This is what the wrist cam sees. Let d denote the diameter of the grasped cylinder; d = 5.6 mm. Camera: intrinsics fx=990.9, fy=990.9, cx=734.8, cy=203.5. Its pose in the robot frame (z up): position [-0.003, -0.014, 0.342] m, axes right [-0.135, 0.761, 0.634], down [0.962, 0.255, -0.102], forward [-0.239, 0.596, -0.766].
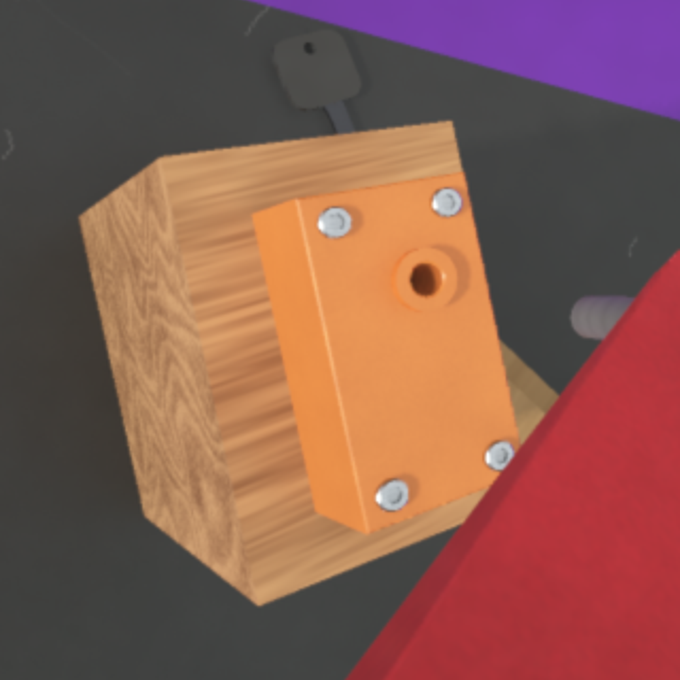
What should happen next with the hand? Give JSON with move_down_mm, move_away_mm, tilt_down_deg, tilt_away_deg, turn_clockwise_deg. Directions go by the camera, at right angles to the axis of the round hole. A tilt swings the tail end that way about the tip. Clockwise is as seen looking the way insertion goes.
{"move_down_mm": -7.6, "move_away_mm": 5.2, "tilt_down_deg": -2, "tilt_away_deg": 8, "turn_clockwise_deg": 0}

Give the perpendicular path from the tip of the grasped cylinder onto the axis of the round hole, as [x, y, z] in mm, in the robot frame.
[-8.7, 3.0, 0.0]

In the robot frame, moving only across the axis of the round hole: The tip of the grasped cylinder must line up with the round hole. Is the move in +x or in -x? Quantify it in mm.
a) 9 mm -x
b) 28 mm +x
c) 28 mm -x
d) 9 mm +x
a

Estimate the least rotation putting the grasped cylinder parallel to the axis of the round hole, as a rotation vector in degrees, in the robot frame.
[-7, -4, 0]

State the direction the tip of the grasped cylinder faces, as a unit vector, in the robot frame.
[-0.07, 0.13, -0.99]

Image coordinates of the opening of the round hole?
[427, 279]

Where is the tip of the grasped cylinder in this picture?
[590, 316]

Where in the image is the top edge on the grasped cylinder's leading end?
[589, 295]

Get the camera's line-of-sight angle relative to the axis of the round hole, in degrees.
22.3 deg

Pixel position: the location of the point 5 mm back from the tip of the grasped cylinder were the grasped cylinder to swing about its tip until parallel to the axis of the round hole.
[610, 316]

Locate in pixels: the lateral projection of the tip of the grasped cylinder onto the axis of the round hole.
[619, 258]

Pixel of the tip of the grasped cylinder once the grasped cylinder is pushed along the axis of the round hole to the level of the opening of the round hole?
[402, 321]
